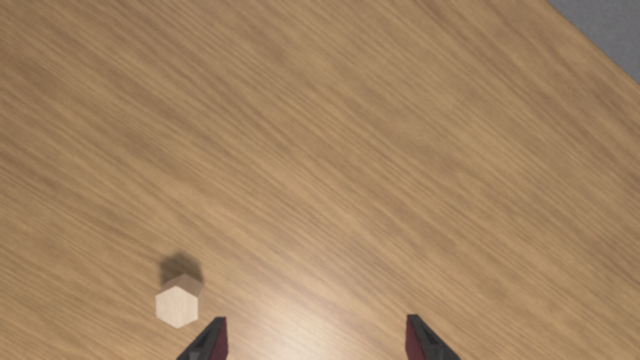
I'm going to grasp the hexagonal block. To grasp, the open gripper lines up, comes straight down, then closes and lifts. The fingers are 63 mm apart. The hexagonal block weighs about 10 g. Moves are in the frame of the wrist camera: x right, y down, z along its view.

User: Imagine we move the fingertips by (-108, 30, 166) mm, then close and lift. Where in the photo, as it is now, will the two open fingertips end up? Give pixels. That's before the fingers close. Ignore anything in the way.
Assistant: (136, 290) and (218, 289)

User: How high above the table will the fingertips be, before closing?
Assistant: 12 mm

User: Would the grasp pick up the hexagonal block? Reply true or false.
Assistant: true
